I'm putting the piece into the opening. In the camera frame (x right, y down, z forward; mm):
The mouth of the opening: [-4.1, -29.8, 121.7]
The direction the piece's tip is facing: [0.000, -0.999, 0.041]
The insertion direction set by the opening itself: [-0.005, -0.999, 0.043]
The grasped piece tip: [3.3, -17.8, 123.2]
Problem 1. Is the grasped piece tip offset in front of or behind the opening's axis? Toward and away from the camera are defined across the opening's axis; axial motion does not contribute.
Behind
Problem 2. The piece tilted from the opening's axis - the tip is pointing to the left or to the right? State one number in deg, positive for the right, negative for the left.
0
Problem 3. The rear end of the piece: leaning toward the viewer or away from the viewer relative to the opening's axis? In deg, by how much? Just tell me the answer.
0 degrees
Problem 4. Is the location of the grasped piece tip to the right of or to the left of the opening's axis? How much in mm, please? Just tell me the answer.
Right, 7.3 mm
